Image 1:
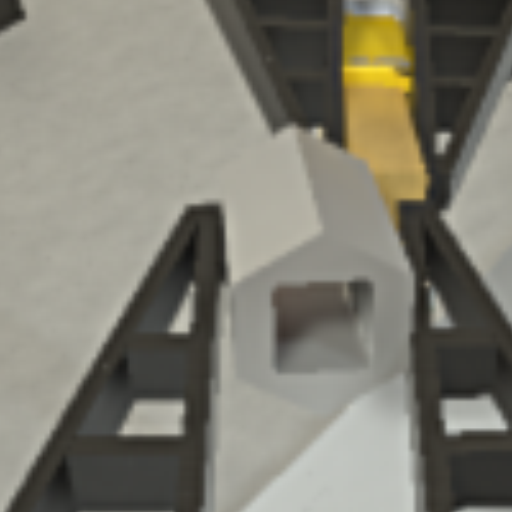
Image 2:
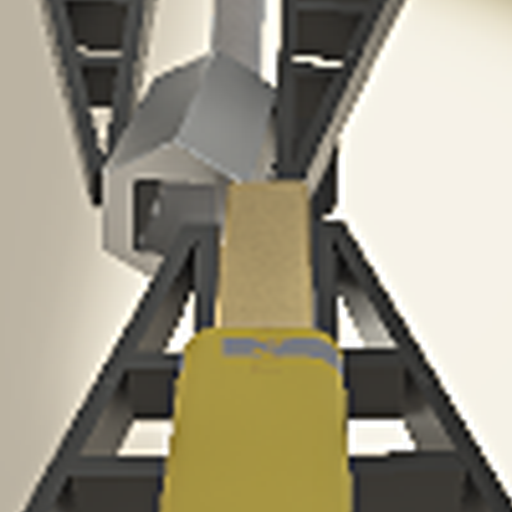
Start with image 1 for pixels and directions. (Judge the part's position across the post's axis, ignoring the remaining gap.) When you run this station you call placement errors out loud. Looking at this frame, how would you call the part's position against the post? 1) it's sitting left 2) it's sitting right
1

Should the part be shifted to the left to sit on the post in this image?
No

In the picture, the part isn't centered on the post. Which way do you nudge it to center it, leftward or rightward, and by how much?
Rightward, 11.1 mm

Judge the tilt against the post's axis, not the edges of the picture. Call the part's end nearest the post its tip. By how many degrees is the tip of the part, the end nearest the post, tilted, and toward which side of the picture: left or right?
5.3° to the left

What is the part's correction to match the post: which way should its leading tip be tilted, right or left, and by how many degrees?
Right, 5.3 degrees

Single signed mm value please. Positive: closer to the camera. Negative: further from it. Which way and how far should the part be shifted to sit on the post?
-1.8

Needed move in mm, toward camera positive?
-1.8 mm

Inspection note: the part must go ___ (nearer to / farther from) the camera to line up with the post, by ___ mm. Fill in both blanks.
Farther from, 1.8 mm
